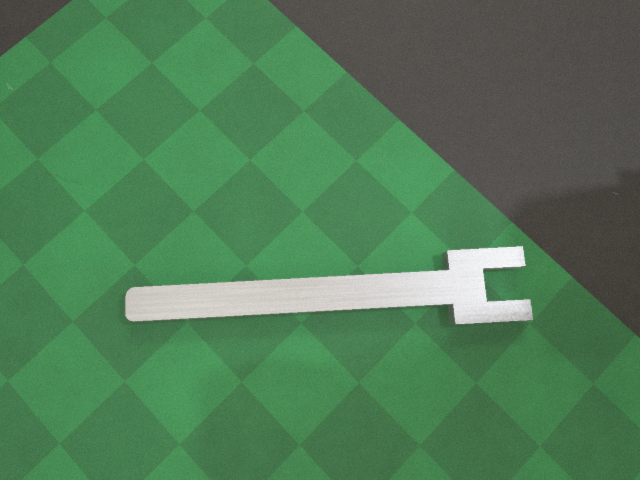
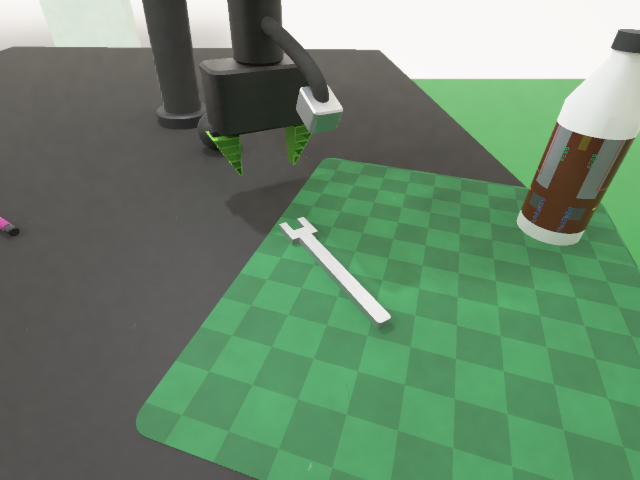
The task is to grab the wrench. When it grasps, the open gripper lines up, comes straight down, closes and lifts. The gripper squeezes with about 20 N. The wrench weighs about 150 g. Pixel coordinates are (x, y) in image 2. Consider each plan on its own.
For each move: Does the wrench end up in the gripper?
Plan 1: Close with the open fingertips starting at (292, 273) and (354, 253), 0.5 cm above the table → Yes
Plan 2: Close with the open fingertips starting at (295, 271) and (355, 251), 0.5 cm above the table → Yes
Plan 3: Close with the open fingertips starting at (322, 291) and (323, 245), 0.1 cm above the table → No
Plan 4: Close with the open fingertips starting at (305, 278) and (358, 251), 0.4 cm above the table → Yes
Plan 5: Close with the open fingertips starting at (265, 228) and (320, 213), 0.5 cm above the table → Yes
